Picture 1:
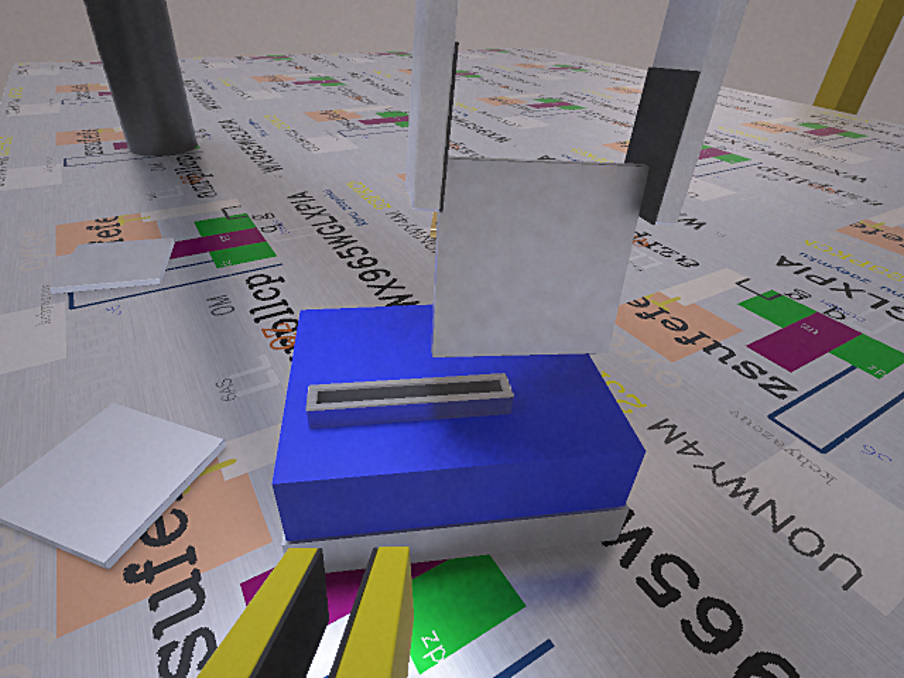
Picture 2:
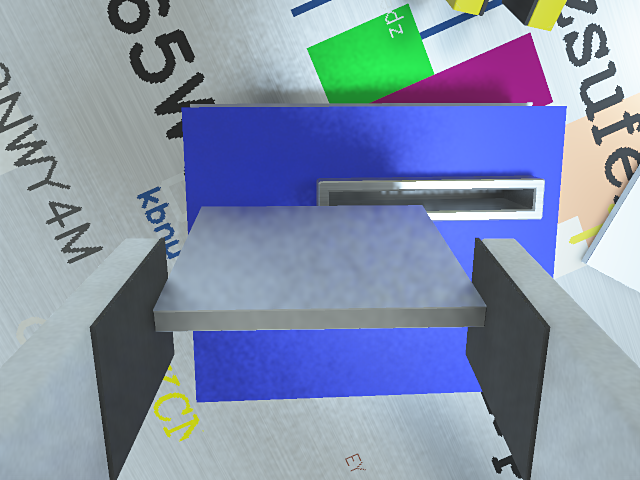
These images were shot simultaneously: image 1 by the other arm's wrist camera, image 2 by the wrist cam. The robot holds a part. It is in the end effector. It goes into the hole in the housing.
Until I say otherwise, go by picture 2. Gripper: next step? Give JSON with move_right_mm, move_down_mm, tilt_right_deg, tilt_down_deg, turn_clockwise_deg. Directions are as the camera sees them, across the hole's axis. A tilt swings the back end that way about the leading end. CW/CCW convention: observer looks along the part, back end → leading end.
{"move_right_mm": 32.9, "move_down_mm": -0.9, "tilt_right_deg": 2, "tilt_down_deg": -9, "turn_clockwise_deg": 0}
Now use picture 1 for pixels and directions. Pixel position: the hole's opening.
(411, 390)
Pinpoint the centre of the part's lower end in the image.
(521, 352)
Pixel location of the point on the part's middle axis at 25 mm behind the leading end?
(531, 273)
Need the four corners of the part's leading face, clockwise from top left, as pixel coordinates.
(431, 351), (603, 347), (608, 353), (432, 357)
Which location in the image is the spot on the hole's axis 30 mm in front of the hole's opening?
(411, 305)
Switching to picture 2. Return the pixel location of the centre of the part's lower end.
(312, 213)
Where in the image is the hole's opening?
(432, 201)
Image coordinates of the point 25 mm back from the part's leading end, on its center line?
(315, 251)
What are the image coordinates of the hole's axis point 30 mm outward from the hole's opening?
(467, 221)
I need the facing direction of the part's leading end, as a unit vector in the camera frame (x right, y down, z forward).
[-0.04, -0.36, 0.93]
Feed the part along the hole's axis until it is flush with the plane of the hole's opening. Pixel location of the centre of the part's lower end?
(309, 205)
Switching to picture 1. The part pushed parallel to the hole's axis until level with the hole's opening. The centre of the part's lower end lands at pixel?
(516, 381)
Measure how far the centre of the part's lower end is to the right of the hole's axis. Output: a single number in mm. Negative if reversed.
31.9
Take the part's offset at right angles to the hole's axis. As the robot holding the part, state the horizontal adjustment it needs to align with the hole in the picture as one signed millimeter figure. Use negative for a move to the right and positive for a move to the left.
+31.9 mm
